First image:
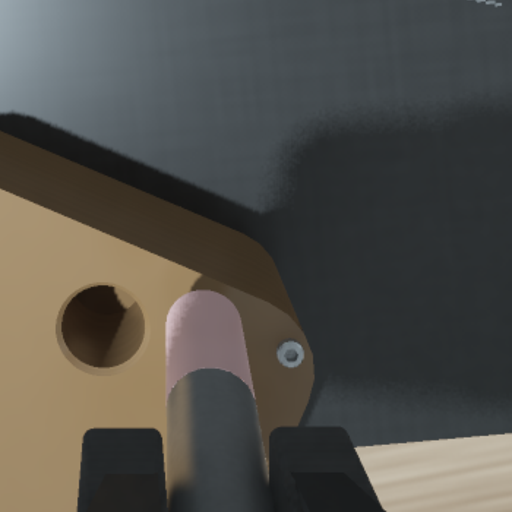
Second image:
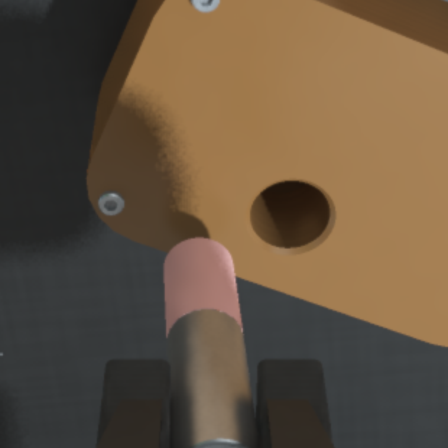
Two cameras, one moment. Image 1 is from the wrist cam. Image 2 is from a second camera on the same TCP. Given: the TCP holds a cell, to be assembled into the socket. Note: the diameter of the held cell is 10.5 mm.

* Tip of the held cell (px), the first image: (203, 324)
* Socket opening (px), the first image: (103, 329)
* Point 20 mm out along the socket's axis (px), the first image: (96, 410)
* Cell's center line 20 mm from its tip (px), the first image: (212, 419)
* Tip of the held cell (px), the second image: (198, 266)
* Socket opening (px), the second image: (290, 217)
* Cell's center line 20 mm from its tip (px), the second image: (205, 347)
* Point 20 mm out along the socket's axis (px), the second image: (303, 296)
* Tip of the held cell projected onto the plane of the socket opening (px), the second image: (197, 240)
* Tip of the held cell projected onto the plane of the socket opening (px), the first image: (199, 302)

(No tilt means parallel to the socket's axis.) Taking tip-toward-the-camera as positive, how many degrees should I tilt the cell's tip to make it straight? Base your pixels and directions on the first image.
-2 degrees

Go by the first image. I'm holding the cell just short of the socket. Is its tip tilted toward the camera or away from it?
Toward the camera.

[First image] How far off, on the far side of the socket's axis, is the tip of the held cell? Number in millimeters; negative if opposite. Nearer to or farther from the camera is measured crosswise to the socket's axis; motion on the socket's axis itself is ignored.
-4

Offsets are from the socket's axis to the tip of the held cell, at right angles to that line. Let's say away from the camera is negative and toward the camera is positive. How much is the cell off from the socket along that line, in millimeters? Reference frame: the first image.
+4 mm

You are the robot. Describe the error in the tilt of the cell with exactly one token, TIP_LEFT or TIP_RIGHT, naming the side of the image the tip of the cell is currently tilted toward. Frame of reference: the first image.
TIP_RIGHT

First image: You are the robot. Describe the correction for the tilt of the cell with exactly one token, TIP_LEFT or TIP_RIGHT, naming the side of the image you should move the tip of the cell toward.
TIP_LEFT

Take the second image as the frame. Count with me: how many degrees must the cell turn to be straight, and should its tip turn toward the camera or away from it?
2 degrees, toward the camera.

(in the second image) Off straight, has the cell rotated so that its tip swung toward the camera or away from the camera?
Away from the camera

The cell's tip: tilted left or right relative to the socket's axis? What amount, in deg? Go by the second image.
2° left

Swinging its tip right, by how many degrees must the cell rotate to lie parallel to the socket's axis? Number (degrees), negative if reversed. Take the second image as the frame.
2
